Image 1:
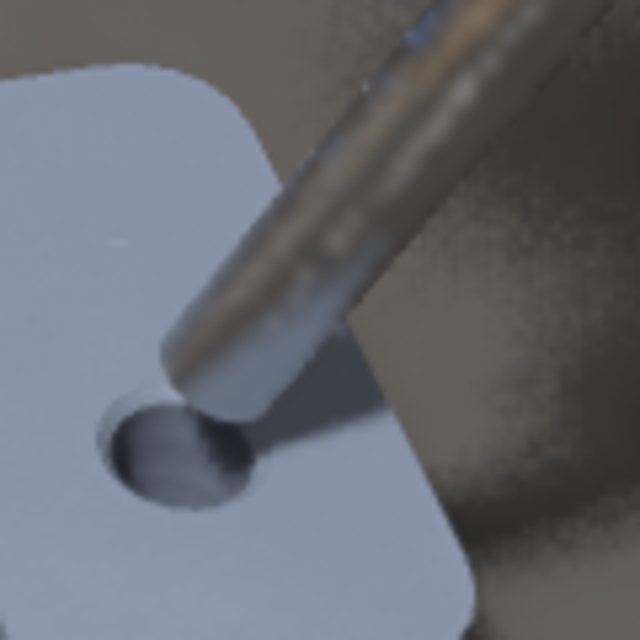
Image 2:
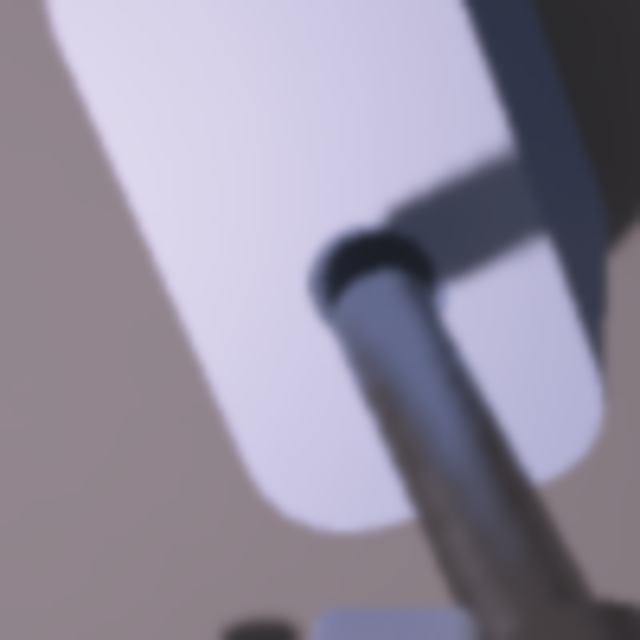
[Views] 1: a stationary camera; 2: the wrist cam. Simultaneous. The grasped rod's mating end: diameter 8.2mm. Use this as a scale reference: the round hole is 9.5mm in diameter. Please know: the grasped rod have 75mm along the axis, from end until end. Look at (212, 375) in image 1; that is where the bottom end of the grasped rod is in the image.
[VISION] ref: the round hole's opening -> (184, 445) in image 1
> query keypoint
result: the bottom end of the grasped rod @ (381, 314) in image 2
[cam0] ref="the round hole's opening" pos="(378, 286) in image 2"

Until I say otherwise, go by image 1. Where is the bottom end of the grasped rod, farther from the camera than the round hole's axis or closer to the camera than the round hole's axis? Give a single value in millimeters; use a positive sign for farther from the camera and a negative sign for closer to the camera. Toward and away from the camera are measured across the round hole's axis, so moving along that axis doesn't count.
0.8
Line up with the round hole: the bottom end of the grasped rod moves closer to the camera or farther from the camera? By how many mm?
0.8 mm closer
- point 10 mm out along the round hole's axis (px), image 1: (206, 341)
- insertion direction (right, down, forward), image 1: [0.03, 0.65, 0.76]
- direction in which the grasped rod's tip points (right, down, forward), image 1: [-0.30, 0.55, 0.78]
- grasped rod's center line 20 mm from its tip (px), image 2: (449, 449)
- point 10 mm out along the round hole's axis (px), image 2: (364, 345)
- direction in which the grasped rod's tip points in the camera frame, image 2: [-0.34, -0.40, 0.85]
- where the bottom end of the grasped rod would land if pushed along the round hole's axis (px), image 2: (389, 279)
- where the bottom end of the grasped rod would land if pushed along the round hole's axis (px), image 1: (198, 439)
